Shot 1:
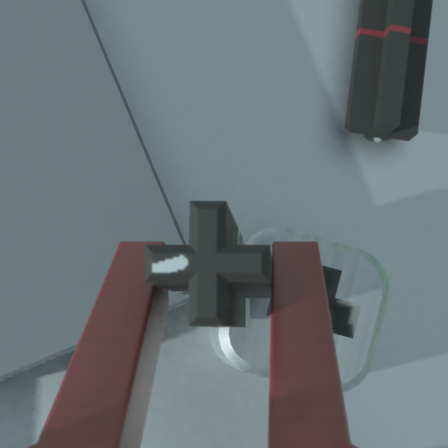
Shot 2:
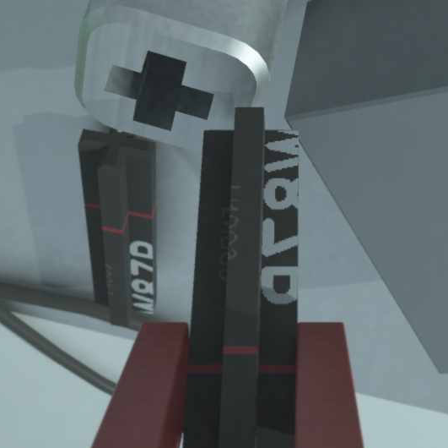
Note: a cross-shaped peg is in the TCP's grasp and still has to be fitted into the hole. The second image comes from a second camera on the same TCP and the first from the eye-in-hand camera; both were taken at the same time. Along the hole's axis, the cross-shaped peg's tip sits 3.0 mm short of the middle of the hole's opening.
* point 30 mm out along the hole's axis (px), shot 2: (114, 246)
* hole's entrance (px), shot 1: (314, 310)
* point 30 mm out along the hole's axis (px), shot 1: (346, 306)
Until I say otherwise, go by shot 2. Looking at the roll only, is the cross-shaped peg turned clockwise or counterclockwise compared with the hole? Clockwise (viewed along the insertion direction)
counterclockwise
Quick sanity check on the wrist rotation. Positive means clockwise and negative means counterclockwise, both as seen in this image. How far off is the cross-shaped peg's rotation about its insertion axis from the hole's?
-15°
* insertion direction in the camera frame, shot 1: [-0.14, 0.09, 0.99]
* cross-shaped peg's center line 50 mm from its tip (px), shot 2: (241, 418)
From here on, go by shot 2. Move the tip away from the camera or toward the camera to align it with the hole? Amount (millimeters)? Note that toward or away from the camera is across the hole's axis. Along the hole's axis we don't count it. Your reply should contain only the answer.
toward, 0.3 mm
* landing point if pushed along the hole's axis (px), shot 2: (255, 120)
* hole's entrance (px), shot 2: (158, 92)
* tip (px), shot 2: (251, 134)
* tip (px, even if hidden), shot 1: (233, 286)
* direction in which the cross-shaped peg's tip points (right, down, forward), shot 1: [0.00, 0.09, 1.00]
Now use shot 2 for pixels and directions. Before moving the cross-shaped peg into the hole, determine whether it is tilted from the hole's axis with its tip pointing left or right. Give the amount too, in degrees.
left, 8 deg
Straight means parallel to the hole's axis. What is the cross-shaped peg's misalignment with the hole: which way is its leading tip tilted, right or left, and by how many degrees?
Left, 8 degrees
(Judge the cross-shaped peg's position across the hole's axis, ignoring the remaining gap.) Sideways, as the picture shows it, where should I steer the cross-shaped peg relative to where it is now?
Further left
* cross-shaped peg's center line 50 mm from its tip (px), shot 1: (215, 270)
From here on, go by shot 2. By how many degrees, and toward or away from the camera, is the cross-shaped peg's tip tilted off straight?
2 degrees, away from the camera.
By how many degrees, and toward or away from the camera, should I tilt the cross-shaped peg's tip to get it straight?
2 degrees, toward the camera.
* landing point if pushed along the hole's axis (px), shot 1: (232, 287)
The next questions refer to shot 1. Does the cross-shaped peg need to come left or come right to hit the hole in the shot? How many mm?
Right, 15.3 mm
